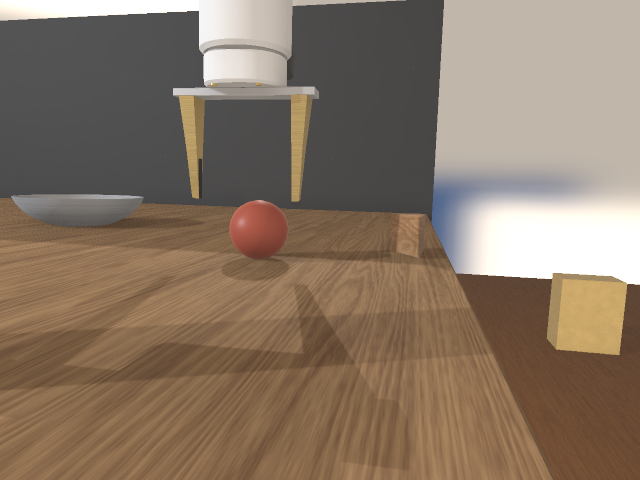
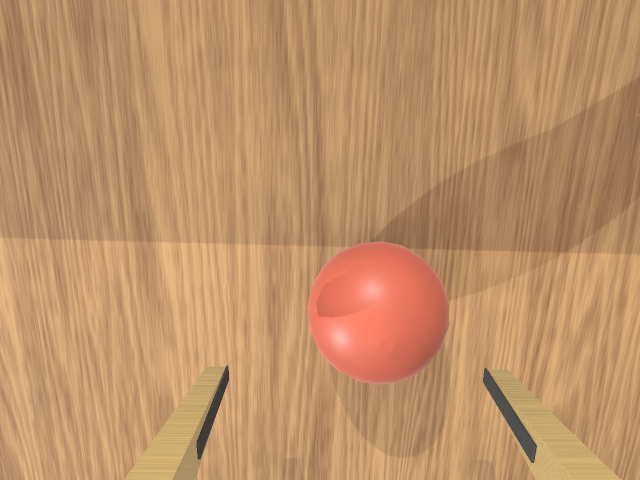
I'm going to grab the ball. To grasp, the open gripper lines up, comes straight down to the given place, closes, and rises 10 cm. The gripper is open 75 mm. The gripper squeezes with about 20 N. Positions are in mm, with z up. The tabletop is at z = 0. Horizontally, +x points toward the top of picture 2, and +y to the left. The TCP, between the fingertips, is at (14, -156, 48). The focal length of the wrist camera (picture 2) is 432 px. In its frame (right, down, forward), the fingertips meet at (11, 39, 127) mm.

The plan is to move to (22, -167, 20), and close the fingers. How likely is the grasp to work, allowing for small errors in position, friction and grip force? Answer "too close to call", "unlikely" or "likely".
likely

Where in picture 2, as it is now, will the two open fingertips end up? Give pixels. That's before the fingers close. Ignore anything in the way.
(274, 309) and (488, 311)

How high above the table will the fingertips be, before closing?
20 mm

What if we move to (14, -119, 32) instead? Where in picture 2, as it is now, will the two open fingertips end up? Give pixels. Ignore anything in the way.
(127, 344) and (353, 346)
